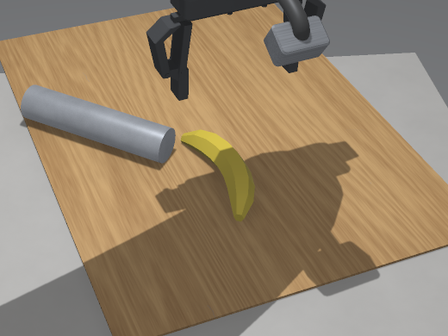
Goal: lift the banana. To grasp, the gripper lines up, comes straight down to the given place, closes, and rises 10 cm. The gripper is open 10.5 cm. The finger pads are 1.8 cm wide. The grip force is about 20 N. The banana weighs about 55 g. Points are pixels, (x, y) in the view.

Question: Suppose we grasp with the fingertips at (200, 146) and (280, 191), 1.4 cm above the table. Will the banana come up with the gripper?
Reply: No
